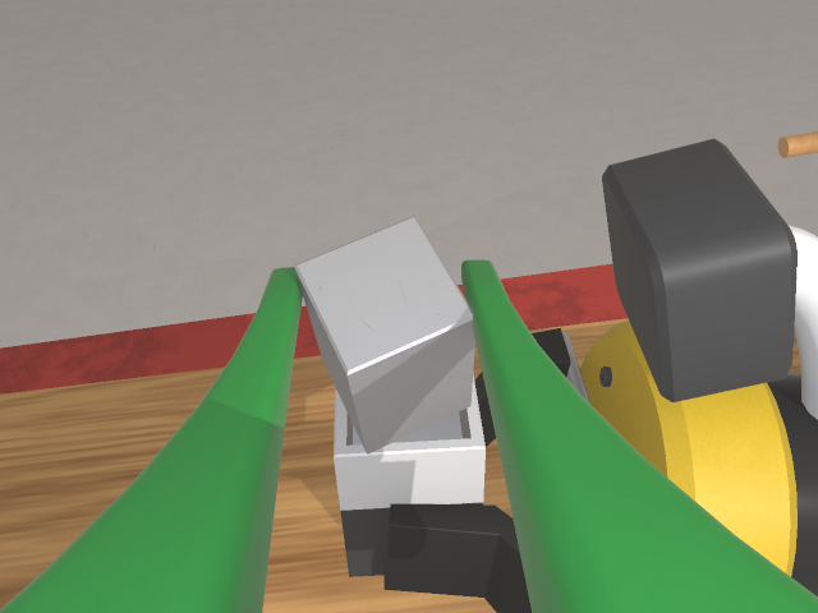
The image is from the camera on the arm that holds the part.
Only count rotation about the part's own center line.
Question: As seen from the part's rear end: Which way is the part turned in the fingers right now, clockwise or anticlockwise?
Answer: anticlockwise
